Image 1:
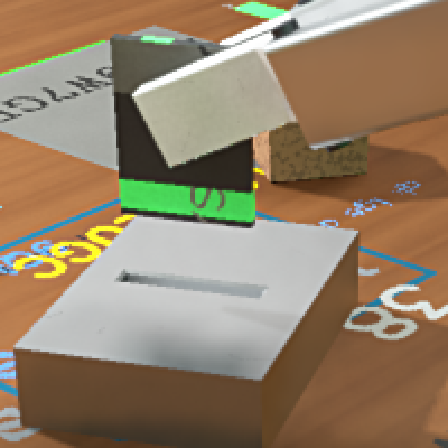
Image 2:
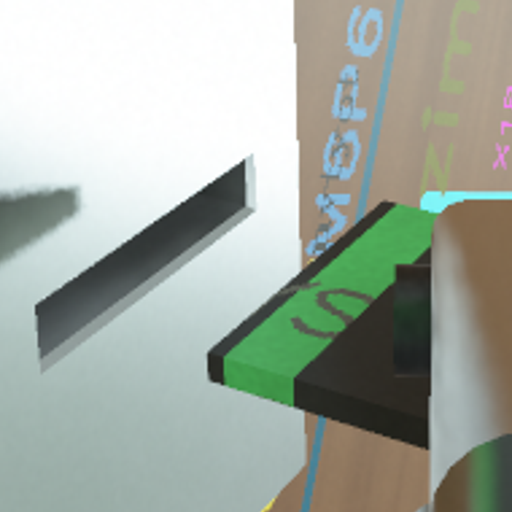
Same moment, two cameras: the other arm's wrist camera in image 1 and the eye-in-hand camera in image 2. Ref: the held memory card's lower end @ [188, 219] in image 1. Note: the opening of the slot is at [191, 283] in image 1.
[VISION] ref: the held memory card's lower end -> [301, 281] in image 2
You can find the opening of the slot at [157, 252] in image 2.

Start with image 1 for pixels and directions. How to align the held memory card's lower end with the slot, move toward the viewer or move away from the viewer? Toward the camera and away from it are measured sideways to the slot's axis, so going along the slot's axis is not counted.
away
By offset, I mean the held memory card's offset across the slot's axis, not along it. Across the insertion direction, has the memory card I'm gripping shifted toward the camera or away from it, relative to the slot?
It has shifted toward the camera.
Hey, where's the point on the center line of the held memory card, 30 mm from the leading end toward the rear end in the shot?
[180, 53]
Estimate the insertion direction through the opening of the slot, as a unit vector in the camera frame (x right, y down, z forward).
[-0.03, 0.86, 0.51]
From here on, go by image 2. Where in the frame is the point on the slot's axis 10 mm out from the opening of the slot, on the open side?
[270, 284]
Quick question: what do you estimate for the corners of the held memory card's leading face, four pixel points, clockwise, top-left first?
[204, 351], [381, 199], [381, 224], [206, 380]
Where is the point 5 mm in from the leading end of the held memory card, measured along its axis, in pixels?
[363, 298]
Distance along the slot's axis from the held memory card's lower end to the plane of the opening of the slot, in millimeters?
12.8 mm
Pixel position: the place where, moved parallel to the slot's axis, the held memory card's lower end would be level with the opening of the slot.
[154, 241]
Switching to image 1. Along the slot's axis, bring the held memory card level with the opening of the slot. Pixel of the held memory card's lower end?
[191, 286]
